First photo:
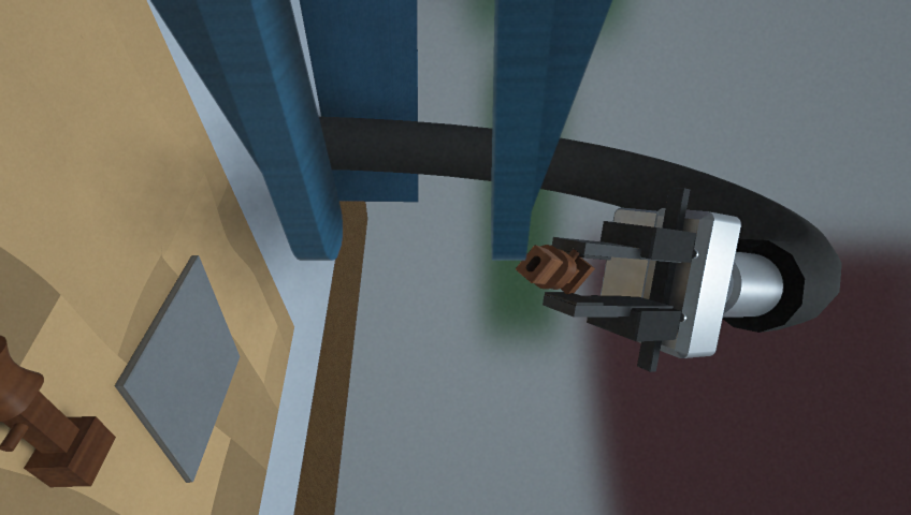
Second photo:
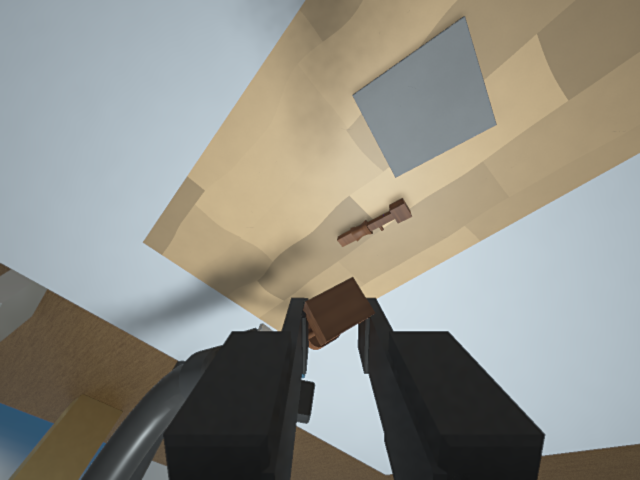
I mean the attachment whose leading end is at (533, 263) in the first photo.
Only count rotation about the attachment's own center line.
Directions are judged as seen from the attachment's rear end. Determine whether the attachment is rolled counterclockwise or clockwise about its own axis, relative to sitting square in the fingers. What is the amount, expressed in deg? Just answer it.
Counterclockwise, 29 degrees
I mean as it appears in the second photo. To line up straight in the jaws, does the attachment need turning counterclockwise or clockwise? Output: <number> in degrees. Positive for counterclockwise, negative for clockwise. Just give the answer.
-29
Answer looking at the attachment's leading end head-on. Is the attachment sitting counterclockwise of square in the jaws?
No
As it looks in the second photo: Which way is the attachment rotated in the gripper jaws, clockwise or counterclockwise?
Counterclockwise
